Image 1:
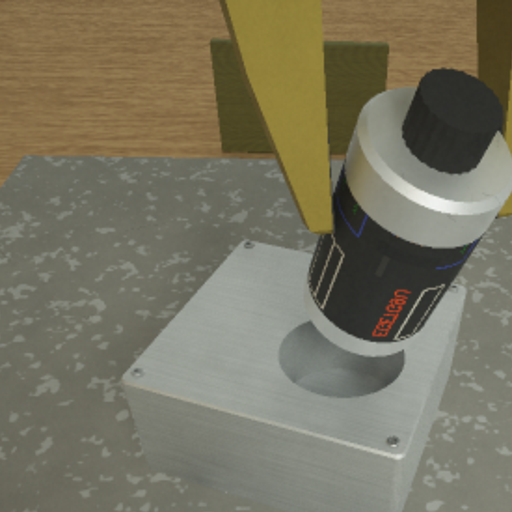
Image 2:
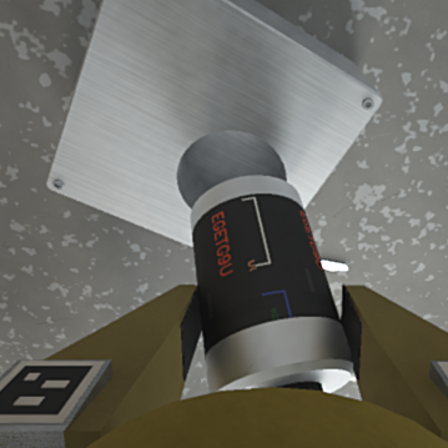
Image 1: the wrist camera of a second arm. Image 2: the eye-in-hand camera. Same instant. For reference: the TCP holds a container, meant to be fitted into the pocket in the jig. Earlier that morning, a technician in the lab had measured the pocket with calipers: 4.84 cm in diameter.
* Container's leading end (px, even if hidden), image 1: [362, 306]
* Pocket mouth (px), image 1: [341, 353]
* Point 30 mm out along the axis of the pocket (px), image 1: [344, 285]
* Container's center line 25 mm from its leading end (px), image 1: [385, 258]
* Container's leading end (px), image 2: [246, 209]
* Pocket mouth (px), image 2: [232, 181]
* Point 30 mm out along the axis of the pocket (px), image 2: [227, 221]
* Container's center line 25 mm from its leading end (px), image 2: [257, 263]
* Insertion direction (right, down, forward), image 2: [-0.03, -0.55, 0.84]
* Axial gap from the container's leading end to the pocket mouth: 21.4 mm
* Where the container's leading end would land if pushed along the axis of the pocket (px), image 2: [247, 183]
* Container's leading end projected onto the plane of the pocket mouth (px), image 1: [359, 353]
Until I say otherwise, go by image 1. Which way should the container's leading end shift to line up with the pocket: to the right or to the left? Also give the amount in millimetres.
6.7 mm left
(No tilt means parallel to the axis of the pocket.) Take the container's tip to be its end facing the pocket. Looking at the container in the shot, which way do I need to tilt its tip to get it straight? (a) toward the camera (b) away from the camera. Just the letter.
a
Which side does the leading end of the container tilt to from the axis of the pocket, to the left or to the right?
Left
